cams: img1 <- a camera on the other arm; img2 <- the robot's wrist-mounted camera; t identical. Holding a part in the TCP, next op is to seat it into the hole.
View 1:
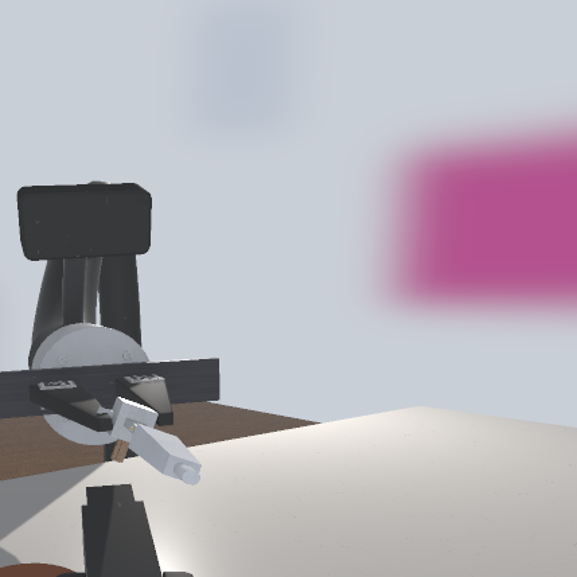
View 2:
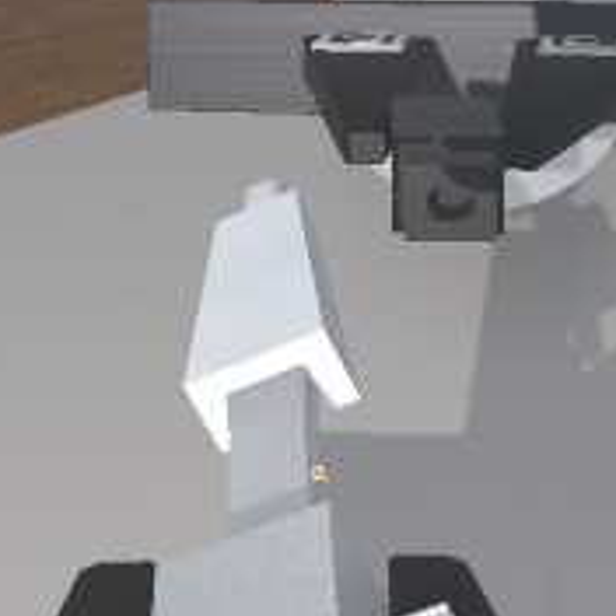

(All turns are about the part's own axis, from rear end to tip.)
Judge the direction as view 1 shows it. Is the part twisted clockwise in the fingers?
yes
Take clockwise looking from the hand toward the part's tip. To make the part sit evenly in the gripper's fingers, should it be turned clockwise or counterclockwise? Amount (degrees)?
24 deg clockwise
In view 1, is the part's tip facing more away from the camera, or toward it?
toward
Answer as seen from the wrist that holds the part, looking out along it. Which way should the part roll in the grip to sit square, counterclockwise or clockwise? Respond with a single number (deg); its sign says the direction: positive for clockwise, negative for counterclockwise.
24
